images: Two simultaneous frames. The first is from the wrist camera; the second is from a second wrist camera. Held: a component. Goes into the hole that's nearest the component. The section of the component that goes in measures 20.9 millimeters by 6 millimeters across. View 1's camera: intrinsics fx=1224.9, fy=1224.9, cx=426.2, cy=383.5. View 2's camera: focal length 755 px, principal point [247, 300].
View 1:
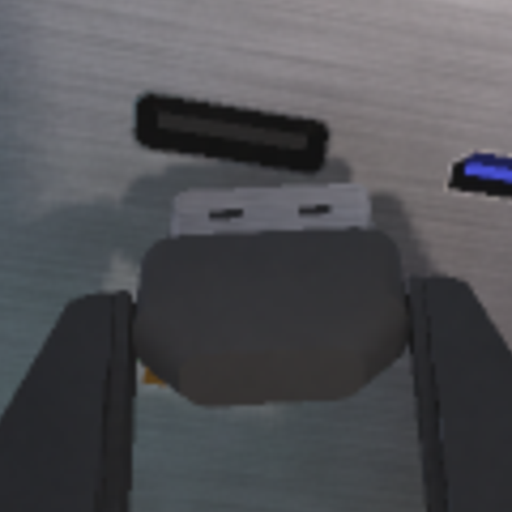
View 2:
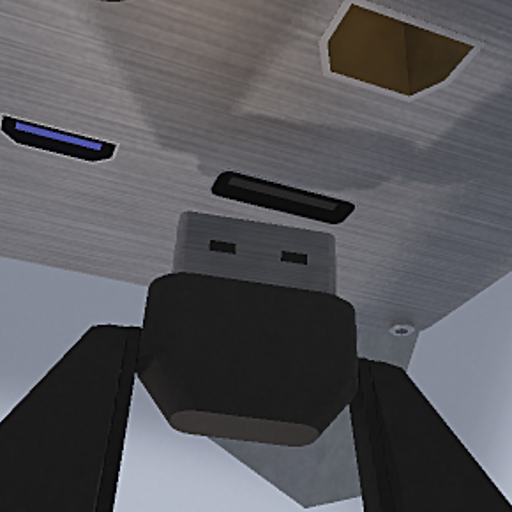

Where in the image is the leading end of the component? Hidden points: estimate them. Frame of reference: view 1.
[272, 210]

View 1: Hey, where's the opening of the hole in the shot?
[232, 134]

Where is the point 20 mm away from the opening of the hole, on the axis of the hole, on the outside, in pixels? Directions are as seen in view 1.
[216, 212]

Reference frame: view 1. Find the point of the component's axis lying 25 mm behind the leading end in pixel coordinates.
[272, 356]

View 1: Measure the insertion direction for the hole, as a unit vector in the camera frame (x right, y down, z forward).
[-0.06, -0.56, 0.83]

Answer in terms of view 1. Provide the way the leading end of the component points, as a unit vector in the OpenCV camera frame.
[-0.09, -0.65, 0.76]

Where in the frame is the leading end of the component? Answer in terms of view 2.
[256, 235]

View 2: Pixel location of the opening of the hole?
[283, 198]

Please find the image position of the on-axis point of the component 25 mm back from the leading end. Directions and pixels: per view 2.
[245, 404]

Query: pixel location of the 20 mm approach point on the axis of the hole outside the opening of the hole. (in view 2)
[281, 322]

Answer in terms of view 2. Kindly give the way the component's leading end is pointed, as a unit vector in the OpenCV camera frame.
[0.05, -0.83, 0.56]

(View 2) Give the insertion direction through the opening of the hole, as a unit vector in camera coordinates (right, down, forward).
[0.04, -0.89, 0.46]

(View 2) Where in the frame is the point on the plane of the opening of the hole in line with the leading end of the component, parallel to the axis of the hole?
[258, 175]

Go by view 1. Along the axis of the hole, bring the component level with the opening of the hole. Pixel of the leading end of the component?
[277, 172]

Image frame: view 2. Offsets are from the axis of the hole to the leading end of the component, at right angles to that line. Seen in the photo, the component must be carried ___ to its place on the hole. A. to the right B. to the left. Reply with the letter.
A

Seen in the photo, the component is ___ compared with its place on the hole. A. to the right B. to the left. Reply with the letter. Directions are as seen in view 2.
B

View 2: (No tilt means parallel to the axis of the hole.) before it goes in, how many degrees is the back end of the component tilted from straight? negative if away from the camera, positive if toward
+7.1°

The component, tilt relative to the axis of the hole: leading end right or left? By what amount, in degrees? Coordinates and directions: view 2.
right, 0.9°

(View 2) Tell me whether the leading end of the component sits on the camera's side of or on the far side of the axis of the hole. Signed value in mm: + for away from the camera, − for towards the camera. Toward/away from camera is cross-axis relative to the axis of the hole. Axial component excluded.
-5.6

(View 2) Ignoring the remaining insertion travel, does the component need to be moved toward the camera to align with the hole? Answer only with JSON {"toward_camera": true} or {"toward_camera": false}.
{"toward_camera": false}

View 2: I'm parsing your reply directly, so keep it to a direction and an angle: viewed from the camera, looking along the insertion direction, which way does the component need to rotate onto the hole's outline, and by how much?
clockwise 11.2°

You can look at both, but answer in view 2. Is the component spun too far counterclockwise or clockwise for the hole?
Counterclockwise

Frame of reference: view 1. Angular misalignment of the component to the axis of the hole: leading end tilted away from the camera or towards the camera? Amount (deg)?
towards, 6.2°

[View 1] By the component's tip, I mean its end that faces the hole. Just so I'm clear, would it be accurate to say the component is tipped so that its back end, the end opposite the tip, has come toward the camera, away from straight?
No
